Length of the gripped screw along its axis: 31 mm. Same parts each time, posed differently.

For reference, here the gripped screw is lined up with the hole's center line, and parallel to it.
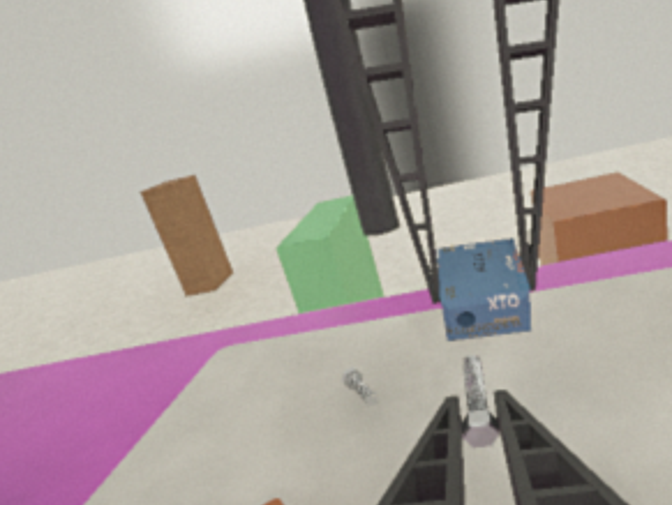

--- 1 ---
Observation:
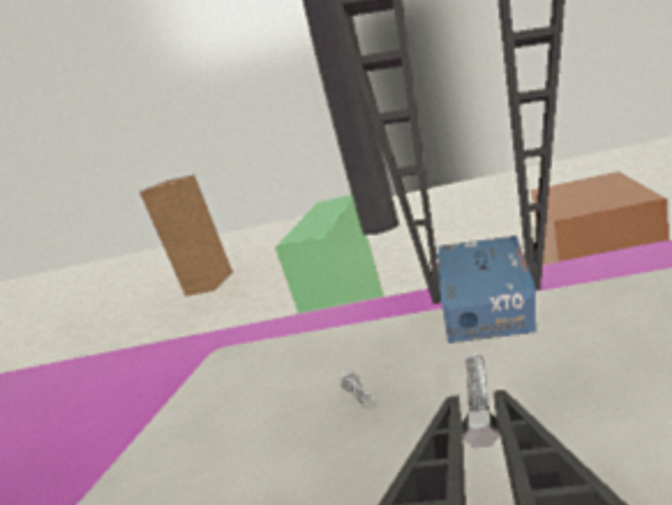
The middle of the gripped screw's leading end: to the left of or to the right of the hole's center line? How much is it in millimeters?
0.5 mm right
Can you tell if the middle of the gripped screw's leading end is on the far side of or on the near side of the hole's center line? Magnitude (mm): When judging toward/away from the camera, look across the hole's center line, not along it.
4.5 mm to the far side
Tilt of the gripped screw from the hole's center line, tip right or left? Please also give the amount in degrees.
2 deg right
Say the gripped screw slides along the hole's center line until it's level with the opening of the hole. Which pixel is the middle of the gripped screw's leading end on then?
x=471, y=331
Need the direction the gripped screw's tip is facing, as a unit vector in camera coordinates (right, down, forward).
[0.01, -0.60, 0.80]

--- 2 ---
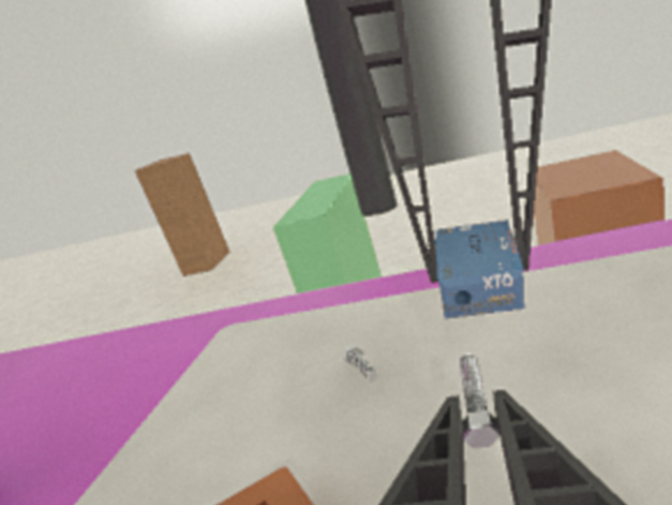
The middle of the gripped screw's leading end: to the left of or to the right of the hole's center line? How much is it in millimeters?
0.7 mm left
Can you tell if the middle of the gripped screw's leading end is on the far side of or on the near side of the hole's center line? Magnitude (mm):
1.2 mm to the near side
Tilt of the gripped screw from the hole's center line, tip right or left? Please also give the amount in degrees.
2 deg left
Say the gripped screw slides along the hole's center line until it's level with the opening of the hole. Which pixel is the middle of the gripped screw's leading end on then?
x=460, y=295
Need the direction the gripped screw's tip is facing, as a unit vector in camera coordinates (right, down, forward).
[-0.07, -0.60, 0.80]

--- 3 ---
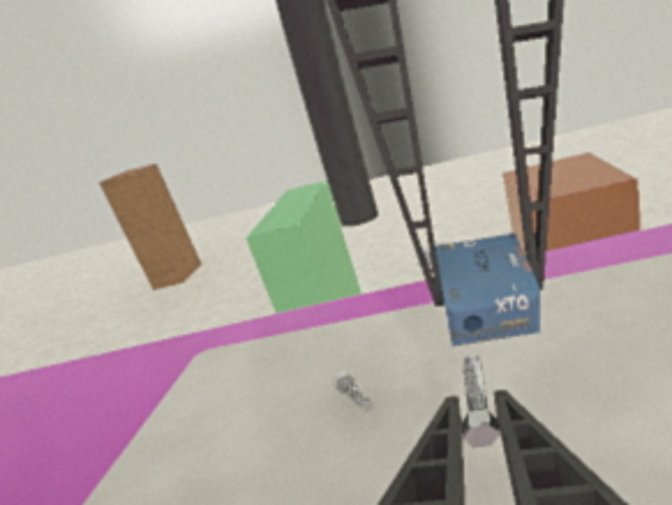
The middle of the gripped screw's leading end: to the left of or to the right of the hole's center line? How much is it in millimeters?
3.0 mm left
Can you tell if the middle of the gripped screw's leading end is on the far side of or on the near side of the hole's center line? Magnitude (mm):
4.7 mm to the far side
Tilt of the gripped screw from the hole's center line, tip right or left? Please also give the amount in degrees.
3 deg right
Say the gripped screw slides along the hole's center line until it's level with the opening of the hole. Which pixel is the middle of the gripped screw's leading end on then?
x=466, y=336
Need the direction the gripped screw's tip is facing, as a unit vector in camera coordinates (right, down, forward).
[-0.03, -0.57, 0.82]

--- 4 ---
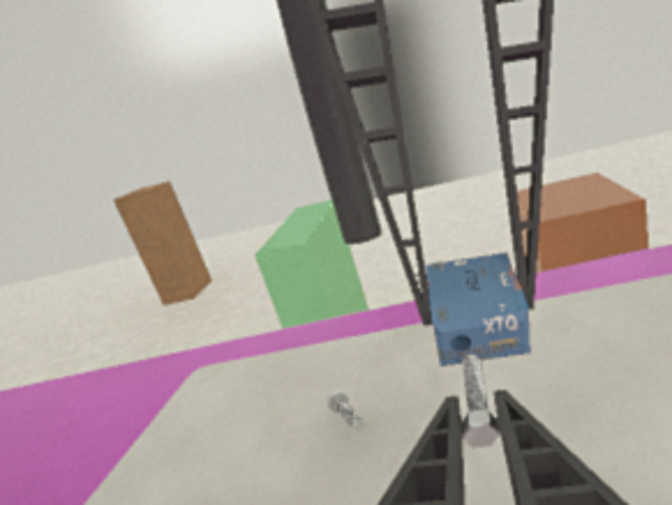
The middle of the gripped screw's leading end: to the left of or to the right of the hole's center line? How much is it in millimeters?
2.4 mm right
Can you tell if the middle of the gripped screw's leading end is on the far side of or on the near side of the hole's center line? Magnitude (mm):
2.4 mm to the far side
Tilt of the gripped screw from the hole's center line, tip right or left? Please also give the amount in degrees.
2 deg right
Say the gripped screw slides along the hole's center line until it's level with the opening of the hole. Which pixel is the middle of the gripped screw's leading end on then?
x=469, y=348
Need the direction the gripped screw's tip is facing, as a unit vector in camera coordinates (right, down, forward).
[-0.03, -0.57, 0.82]

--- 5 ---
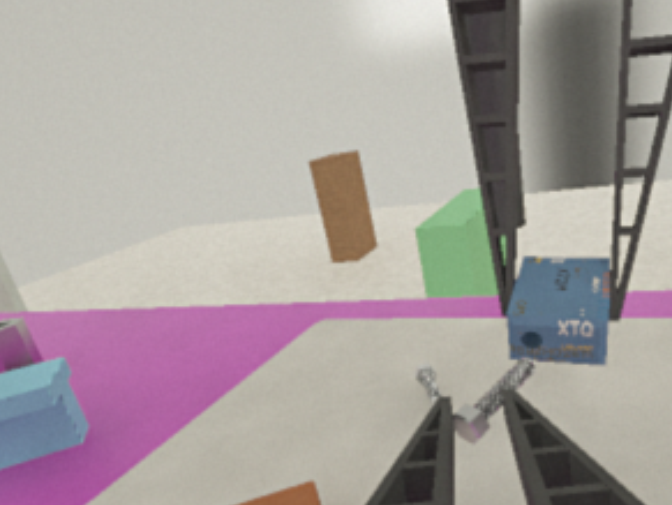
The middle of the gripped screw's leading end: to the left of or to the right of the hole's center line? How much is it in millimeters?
0.5 mm right
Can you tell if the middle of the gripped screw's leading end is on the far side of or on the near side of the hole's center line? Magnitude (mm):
1.8 mm to the far side
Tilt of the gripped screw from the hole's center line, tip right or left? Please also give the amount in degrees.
26 deg right
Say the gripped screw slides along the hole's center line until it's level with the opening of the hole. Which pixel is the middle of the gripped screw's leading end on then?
x=532, y=345
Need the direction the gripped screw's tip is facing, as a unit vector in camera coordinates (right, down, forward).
[0.66, -0.52, 0.54]

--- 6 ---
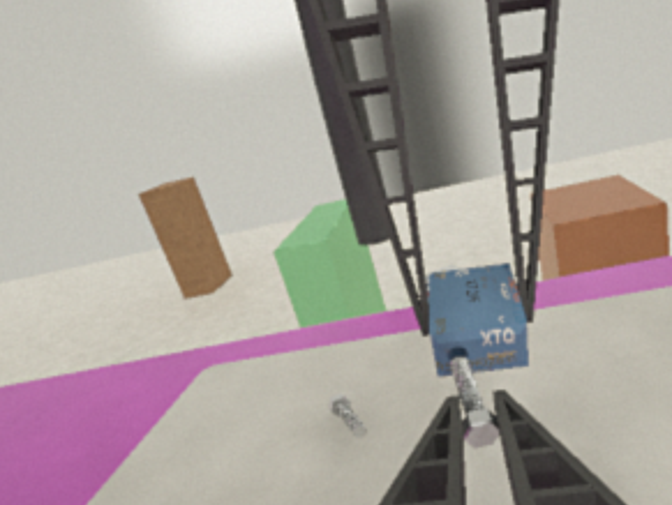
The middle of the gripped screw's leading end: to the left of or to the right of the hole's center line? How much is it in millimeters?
0.1 mm right
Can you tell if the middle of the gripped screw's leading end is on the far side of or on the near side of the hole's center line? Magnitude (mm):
0.2 mm to the near side
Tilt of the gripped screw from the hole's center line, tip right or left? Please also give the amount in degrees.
8 deg left
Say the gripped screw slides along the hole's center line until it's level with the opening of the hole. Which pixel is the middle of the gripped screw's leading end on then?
x=458, y=354
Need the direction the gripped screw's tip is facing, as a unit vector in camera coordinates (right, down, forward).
[-0.17, -0.54, 0.82]

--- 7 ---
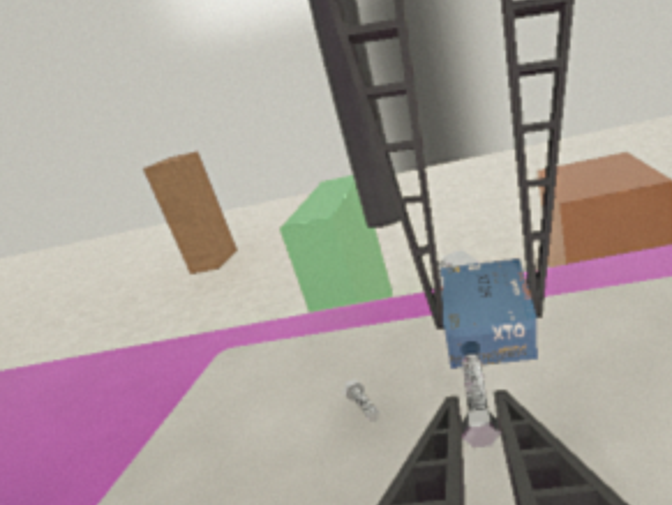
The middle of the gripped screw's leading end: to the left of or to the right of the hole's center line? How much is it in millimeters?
0.0 mm
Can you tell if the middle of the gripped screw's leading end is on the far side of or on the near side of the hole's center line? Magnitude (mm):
5.5 mm to the near side
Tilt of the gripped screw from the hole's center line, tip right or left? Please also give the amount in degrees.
1 deg left
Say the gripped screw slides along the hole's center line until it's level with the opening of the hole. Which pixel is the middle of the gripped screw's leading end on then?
x=469, y=336
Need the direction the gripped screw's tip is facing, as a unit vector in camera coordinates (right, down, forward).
[-0.03, -0.57, 0.82]
